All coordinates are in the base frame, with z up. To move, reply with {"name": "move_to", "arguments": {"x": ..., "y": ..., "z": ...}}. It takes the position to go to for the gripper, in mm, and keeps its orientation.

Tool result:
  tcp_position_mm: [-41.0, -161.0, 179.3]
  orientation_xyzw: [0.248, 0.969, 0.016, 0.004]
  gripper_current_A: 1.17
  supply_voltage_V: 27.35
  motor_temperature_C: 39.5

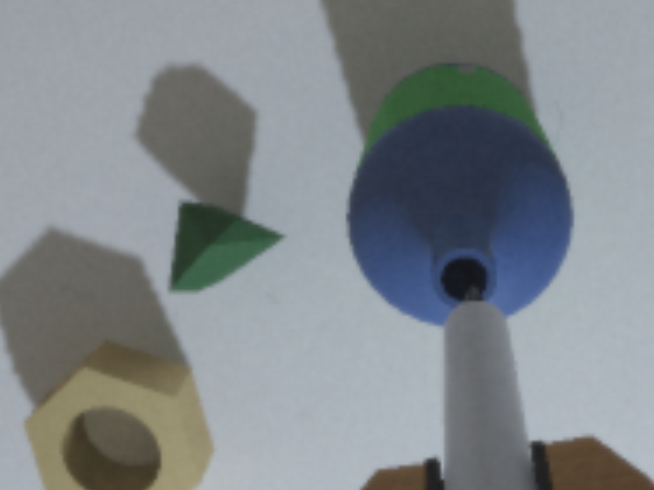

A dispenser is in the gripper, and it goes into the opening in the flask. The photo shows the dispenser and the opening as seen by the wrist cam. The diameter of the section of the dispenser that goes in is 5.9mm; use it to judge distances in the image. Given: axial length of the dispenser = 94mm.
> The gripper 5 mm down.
{"name": "move_to", "arguments": {"x": -41.0, "y": -161.0, "z": 174.3}}
